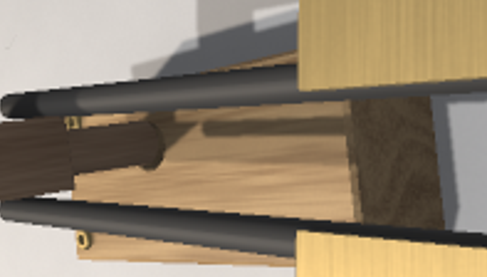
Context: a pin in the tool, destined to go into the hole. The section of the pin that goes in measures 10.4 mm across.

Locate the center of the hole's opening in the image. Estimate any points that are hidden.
[148, 146]

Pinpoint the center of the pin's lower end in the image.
[145, 142]

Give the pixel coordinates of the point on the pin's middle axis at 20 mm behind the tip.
[74, 151]

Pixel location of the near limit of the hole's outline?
[163, 146]

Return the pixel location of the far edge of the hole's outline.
[132, 147]

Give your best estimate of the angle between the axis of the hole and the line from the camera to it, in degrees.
49

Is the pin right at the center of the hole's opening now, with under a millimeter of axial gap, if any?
yes

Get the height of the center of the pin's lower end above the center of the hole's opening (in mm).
0.5

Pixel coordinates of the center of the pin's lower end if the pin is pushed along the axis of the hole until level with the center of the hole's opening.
[146, 142]

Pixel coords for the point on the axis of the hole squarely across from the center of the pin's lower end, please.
[146, 147]

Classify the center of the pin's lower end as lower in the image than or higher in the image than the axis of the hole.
higher

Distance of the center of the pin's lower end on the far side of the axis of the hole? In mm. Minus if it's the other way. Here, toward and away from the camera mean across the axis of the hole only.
0.3

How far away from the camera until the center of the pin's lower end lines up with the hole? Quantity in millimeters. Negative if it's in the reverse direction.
-0.3

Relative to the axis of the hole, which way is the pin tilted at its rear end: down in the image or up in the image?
down

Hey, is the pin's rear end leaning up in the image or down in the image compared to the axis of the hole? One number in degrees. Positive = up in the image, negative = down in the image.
-4

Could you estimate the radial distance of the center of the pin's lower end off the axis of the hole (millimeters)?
1.1
